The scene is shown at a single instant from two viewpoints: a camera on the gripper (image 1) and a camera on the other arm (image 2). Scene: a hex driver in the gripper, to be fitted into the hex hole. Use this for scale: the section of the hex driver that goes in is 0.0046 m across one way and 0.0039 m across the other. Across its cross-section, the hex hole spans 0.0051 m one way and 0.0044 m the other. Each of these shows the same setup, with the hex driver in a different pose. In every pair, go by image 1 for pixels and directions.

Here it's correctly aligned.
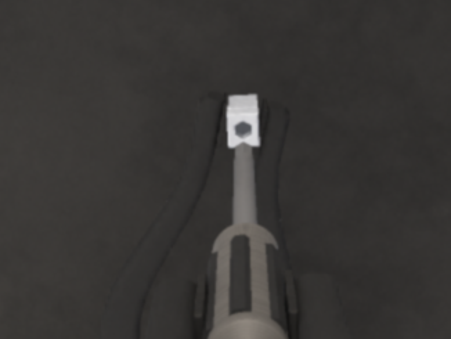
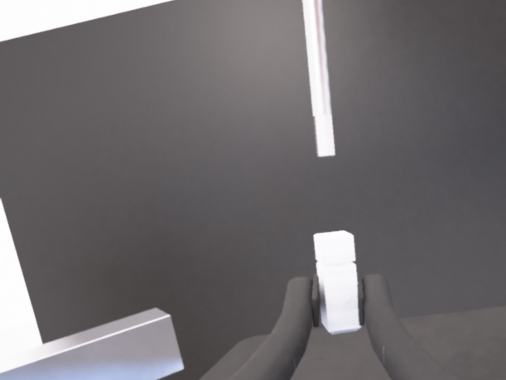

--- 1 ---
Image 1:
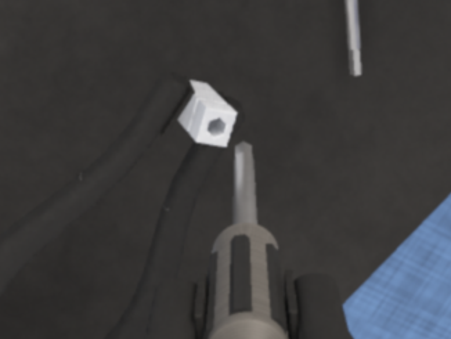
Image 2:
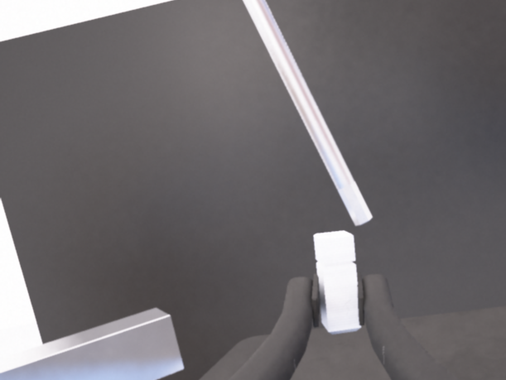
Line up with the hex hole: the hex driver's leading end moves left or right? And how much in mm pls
6 mm left
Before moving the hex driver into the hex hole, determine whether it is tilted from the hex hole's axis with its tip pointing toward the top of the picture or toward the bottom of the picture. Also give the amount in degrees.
8.0° down
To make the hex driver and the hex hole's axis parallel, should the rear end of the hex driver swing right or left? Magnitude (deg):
20.0° right
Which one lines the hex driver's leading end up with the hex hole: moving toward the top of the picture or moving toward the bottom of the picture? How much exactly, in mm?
6 mm up
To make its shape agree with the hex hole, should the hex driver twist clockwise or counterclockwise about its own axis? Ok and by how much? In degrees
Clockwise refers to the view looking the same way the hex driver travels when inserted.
18.6° clockwise
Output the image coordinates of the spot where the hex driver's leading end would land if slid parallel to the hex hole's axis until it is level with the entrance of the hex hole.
[240, 146]

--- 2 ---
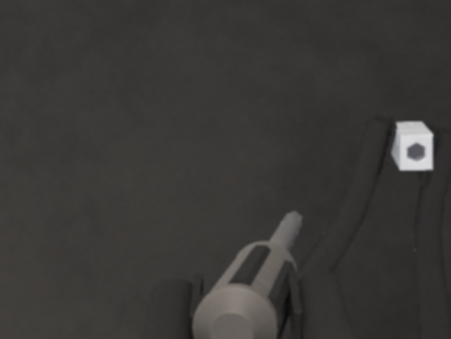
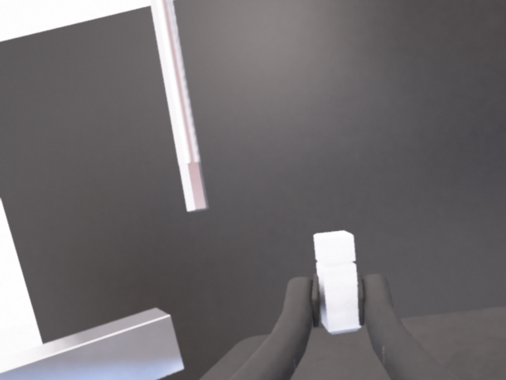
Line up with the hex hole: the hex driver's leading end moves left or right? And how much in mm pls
30 mm right
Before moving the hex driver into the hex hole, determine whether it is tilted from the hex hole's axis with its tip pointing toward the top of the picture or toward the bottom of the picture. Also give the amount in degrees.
6.2° down
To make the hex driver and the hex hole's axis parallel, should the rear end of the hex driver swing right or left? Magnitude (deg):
4.1° right
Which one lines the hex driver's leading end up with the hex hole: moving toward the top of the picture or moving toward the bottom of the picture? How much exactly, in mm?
15 mm up
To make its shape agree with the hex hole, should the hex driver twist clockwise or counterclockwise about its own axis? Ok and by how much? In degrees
12.4° counterclockwise
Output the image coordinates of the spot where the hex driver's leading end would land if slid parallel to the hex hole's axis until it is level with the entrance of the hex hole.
[294, 210]
